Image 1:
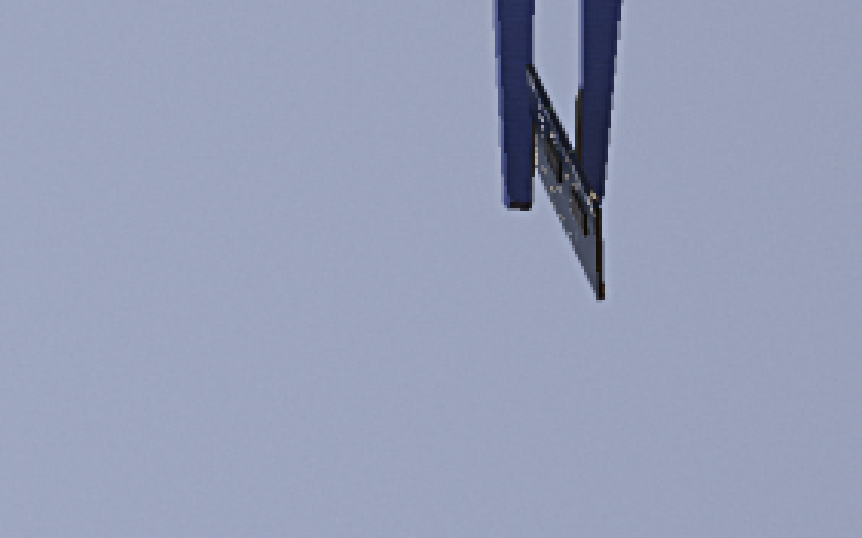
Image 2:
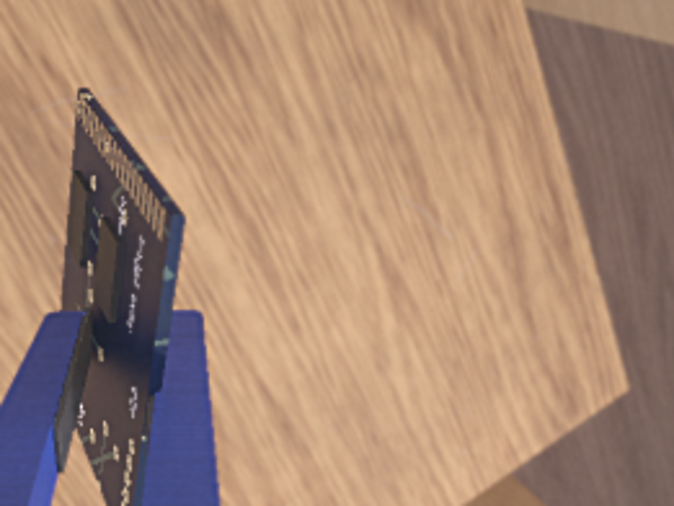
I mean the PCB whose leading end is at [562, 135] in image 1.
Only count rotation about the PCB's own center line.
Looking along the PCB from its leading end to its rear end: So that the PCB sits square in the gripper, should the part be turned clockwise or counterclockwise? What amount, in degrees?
clockwise, 22 deg

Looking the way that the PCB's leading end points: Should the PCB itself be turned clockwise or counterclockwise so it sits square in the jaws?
counterclockwise

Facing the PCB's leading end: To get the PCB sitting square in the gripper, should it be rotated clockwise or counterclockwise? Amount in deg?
clockwise, 22 deg

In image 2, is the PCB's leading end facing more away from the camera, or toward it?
toward
